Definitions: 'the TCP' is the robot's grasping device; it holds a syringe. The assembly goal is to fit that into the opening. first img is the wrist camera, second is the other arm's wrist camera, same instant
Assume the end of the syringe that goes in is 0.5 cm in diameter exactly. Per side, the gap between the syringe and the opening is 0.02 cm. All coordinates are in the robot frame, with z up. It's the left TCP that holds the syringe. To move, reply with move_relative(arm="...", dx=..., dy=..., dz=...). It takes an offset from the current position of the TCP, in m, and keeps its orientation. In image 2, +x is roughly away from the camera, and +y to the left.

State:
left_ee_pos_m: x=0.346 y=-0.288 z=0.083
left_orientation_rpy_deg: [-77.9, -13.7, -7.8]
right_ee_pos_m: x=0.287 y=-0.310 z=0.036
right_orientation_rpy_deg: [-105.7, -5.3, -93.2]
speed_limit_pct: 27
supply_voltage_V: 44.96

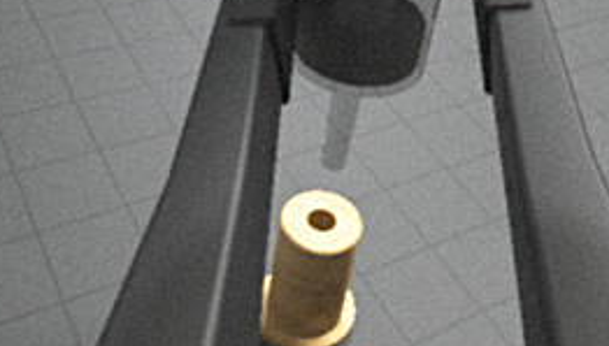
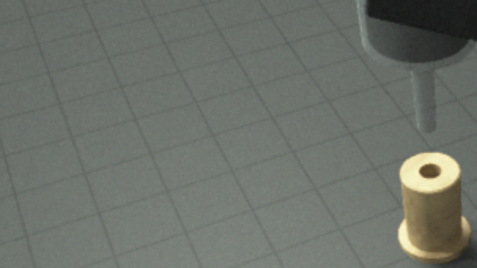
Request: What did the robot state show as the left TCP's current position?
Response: x=0.346 y=-0.288 z=0.083
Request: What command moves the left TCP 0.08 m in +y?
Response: move_relative(arm="left", dx=0.000, dy=0.080, dz=0.000)
